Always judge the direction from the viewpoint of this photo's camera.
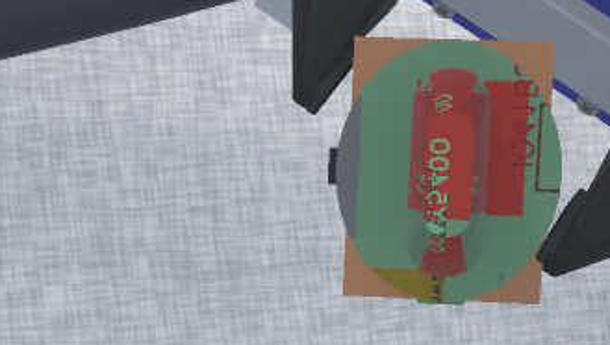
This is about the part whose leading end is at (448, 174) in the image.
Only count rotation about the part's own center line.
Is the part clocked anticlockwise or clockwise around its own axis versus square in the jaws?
Anticlockwise
